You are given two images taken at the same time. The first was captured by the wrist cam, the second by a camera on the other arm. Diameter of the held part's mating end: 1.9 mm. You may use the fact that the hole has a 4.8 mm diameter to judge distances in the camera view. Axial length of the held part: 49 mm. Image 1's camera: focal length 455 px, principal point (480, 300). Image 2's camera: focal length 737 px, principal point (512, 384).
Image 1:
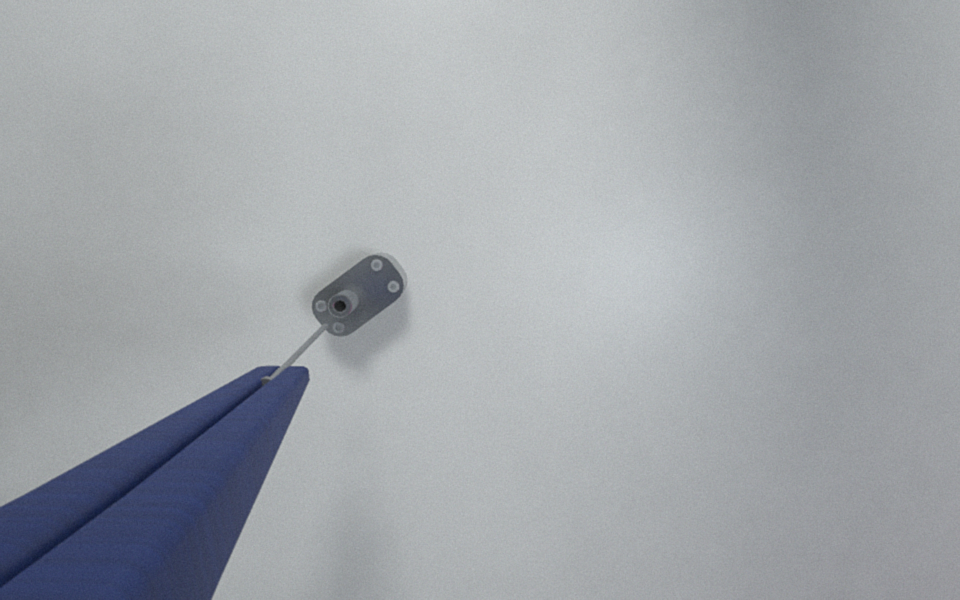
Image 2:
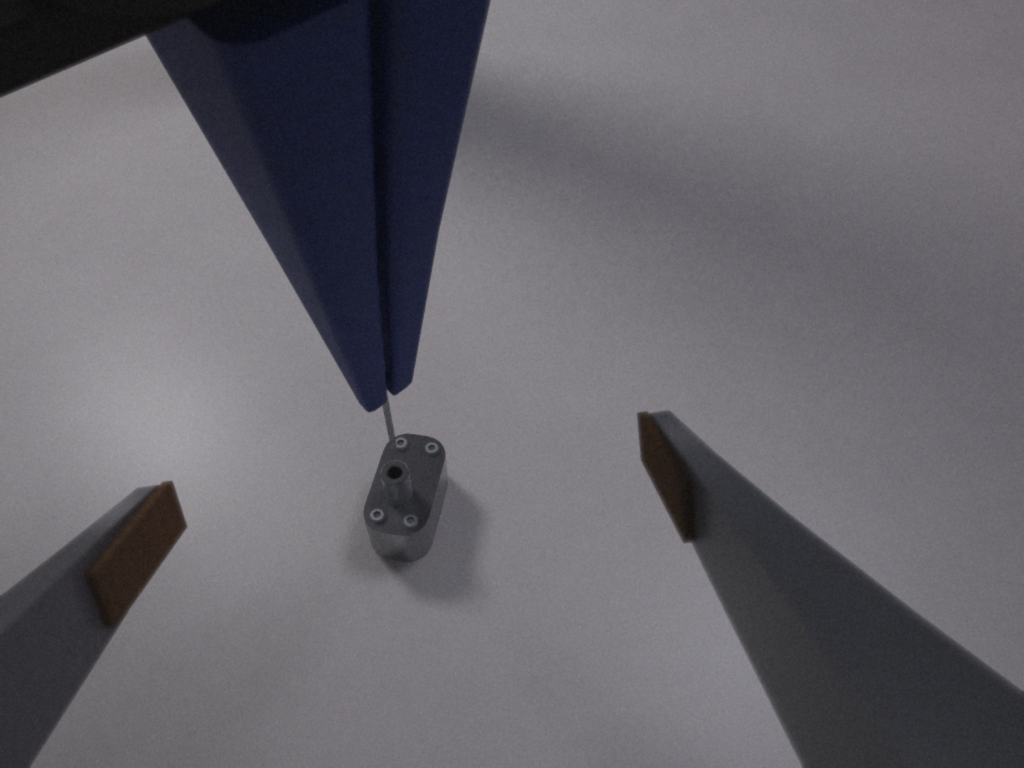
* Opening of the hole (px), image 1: (339, 306)
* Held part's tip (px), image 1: (327, 323)
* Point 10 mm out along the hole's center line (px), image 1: (333, 310)
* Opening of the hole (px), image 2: (394, 472)
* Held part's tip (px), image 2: (394, 450)
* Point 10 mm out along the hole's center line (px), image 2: (391, 455)
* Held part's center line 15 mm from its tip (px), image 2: (390, 428)
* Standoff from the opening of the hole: 17.2 mm
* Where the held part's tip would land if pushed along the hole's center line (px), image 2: (399, 479)
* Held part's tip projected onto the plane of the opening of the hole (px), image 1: (338, 314)
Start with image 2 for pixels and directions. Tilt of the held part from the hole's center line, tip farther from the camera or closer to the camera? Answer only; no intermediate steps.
Farther
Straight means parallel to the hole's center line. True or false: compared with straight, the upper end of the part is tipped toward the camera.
True
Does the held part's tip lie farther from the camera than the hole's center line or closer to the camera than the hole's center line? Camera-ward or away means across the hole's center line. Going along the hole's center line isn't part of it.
Closer
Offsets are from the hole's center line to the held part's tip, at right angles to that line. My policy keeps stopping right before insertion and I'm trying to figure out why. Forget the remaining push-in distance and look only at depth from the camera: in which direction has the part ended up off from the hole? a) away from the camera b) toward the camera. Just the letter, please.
b
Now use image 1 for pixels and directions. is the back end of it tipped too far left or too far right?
left
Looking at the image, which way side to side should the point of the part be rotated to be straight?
Left
